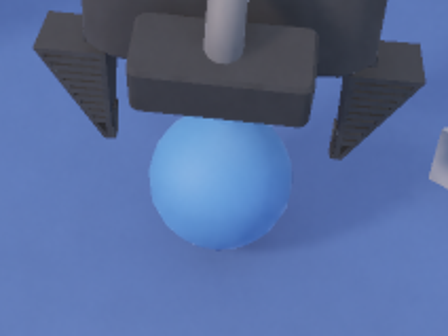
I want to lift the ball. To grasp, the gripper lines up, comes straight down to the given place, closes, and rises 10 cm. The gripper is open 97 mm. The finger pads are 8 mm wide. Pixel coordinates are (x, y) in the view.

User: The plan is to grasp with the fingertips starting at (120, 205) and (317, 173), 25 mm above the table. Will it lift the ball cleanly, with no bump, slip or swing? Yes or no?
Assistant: Yes
